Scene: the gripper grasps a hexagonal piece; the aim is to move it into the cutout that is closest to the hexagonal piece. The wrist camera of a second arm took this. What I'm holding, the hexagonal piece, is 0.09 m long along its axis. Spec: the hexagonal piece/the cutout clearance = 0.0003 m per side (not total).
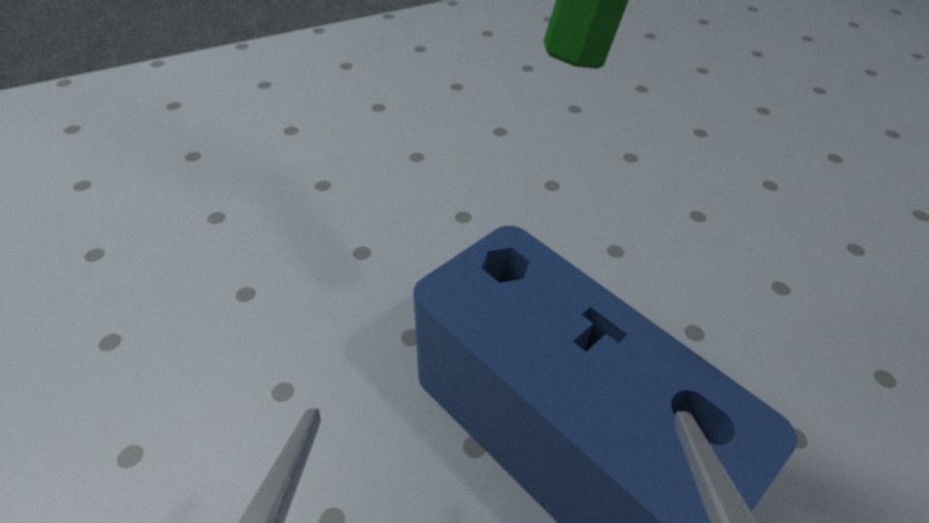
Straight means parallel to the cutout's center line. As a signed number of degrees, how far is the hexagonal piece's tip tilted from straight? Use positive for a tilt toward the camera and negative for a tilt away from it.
+14.0°

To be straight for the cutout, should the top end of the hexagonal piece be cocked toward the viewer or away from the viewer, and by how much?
Toward the viewer, 14.0°

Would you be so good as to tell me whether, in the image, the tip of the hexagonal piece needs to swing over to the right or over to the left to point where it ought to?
It needs to swing 10.0° over to the right.

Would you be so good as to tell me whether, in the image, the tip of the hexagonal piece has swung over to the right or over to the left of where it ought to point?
It has swung 10.0° over to the left.

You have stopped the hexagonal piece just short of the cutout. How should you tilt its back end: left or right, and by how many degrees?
Left, 10.0°

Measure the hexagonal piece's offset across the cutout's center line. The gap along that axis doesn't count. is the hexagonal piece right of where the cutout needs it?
yes

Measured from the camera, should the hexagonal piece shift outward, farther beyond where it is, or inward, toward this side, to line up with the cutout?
Outward

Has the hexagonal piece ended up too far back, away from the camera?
No

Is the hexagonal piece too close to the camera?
Yes.
